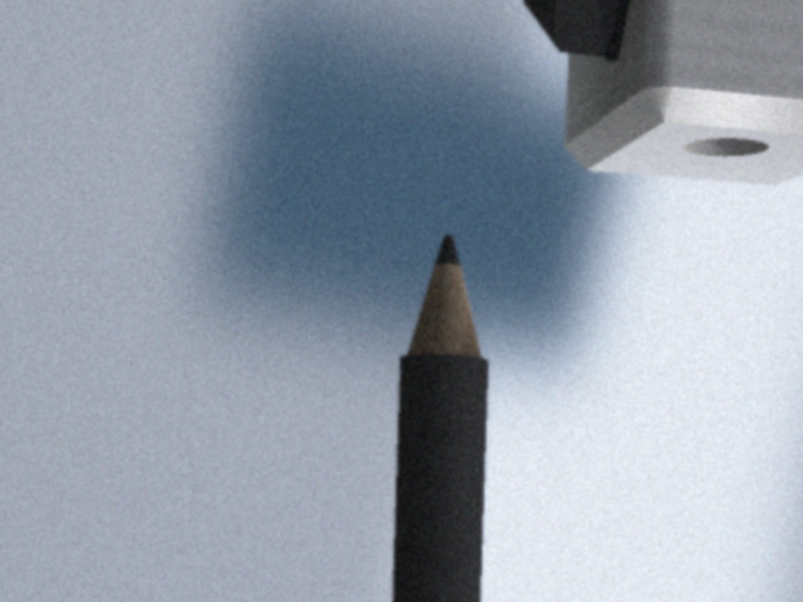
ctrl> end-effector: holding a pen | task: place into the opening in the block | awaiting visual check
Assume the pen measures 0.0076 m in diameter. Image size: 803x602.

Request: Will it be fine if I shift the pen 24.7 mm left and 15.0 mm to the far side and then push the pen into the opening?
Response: No. That move goes the wrong way. Tilt the pen's back end 3 degrees to the far side, pivoting on its leading end. Move the pen 24.7 mm right and 15.0 mm to the far side. Then slide it straight in.

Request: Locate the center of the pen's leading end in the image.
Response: (448, 235)

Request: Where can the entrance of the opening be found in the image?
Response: (726, 147)

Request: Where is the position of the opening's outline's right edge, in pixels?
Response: (768, 148)

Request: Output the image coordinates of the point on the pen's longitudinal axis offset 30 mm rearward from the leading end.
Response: (437, 586)

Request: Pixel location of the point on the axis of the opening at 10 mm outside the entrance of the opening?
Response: (721, 252)

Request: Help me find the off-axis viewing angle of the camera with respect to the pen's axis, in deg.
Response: 79 degrees

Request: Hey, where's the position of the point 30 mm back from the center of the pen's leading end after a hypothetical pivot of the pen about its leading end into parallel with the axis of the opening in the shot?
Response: (437, 584)

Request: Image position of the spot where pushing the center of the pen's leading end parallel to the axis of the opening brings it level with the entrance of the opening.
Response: (452, 103)
